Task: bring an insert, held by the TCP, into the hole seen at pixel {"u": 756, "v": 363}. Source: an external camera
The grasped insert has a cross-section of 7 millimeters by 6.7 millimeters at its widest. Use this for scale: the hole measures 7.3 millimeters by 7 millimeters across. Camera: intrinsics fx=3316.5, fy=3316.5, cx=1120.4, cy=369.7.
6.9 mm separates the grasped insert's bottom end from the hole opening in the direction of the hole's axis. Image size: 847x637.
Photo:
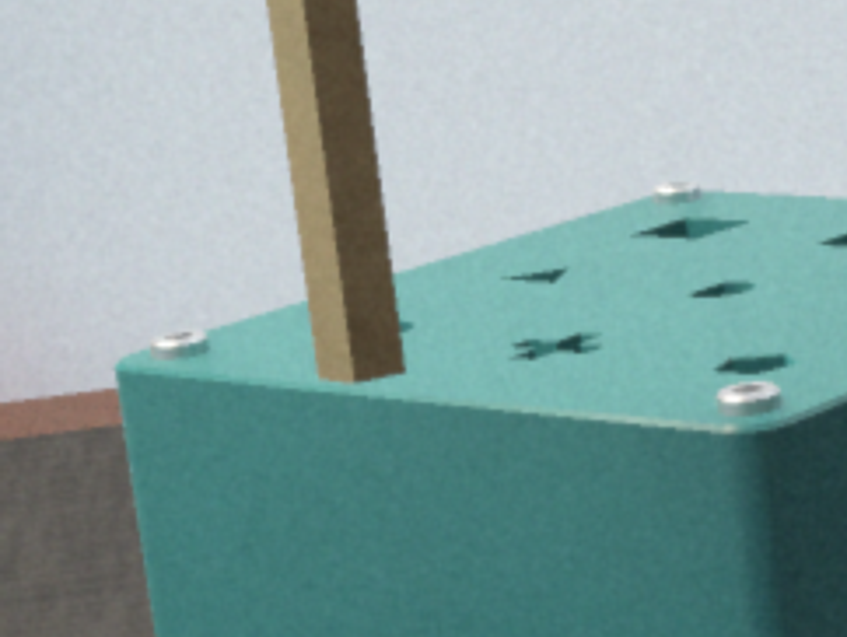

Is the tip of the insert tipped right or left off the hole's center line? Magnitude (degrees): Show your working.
Tip at [365, 372]
20 mm back along its center line: [332, 123]
If it were straight, that would be at [332, 123]
The difference has a component of 0.0 px right
At about 13.16 px/mm, that's 0.0 / 13.16 = 0.0 mm
Its rear end leans asin(0.0 / 20) = 0° that way
Final answer: 0 degrees
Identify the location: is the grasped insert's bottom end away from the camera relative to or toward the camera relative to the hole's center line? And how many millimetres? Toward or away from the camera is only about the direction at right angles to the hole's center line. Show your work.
Tip at [365, 372], hole at [756, 363]
Gap along the axis ≈ 6.9 mm
Pushed straight in, it lands at [376, 456]
Its miss has a component of 47.4 px toward the camera
Scale that way ≈ 2.84 px/mm
Offset = 47.4 / 2.84 = 16.7 mm
Final answer: Toward, 16.7 mm
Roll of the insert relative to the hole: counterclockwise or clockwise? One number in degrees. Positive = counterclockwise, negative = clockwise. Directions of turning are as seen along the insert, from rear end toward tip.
-4
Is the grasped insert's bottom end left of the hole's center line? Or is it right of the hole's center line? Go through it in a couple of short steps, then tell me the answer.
Tip at [365, 372], hole at [756, 363]
Gap along the axis ≈ 6.9 mm
Pushed straight in, it lands at [376, 456]
Its miss has a component of 387.2 px left
Scale that way ≈ 12.23 px/mm
Offset = 387.2 / 12.23 = 31.7 mm
Final answer: Left
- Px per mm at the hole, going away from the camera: 2.7
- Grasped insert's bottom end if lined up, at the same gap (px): [748, 285]
